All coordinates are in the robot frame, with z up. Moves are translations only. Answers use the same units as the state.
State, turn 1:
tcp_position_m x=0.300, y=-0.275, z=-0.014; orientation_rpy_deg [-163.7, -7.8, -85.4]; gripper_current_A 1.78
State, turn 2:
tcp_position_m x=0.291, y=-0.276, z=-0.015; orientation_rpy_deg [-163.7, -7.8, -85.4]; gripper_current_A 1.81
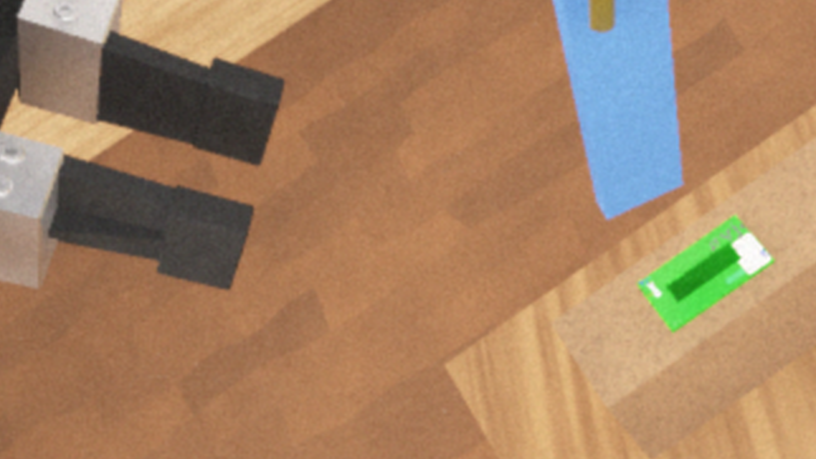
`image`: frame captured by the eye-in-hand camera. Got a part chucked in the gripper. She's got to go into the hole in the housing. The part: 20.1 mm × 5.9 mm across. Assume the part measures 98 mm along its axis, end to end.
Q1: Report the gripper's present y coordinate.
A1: -0.276 m

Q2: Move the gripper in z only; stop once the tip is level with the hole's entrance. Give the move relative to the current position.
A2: x=0.000, y=0.000, z=-0.031

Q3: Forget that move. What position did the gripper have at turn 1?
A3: x=0.300, y=-0.275, z=-0.014

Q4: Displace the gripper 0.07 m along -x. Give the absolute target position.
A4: x=0.221, y=-0.276, z=-0.015
